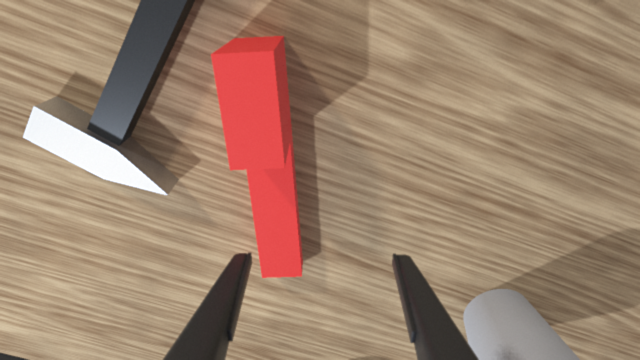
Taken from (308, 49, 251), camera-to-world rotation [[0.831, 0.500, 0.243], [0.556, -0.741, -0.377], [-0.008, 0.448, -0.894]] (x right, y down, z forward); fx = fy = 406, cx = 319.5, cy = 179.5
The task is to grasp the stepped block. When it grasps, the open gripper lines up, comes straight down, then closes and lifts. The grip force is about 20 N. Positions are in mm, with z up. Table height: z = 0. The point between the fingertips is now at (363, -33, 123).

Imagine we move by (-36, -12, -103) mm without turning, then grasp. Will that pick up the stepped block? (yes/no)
yes
